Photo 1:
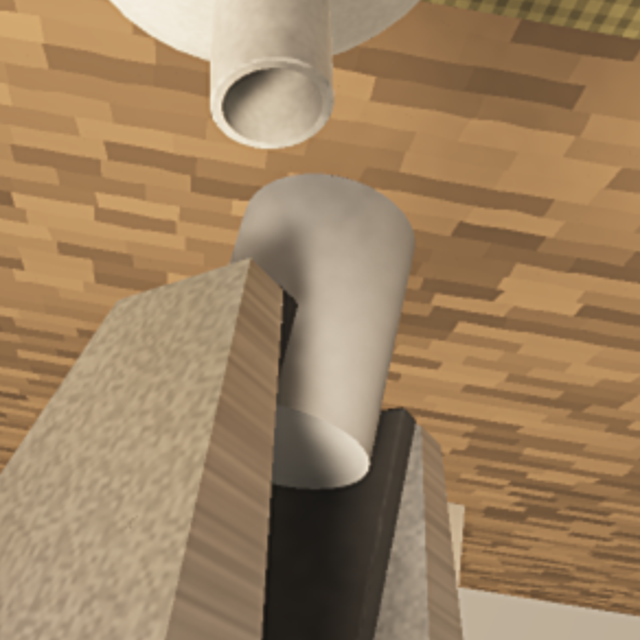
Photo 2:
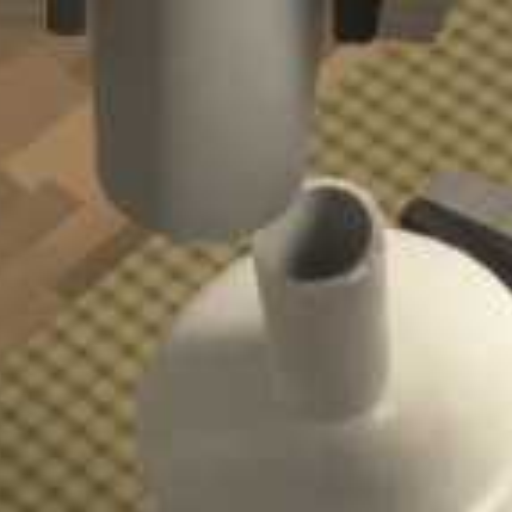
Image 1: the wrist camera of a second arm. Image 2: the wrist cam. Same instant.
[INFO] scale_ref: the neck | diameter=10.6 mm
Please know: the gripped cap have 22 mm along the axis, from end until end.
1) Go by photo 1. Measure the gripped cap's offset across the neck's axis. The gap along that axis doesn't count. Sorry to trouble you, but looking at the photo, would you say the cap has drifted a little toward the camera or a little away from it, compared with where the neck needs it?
away
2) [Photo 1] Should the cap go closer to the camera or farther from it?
Closer
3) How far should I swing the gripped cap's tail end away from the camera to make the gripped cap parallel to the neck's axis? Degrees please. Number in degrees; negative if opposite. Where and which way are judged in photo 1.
4.7
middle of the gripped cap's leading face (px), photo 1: (328, 234)
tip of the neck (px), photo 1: (272, 107)
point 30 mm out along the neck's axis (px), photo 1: (276, 433)
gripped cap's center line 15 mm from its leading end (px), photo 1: (291, 378)
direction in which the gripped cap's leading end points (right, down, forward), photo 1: [0.24, -0.91, 0.34]
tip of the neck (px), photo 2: (317, 233)
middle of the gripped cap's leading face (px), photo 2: (200, 167)
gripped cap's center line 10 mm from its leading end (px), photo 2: (207, 36)
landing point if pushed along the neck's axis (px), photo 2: (217, 246)
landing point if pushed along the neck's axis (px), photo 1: (325, 155)
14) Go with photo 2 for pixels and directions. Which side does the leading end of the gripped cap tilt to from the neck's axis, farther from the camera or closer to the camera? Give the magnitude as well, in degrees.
7.2° closer
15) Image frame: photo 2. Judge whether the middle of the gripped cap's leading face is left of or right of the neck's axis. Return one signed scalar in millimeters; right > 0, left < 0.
-8
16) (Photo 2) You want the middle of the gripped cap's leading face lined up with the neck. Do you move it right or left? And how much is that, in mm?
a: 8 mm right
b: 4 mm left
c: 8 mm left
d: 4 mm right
a
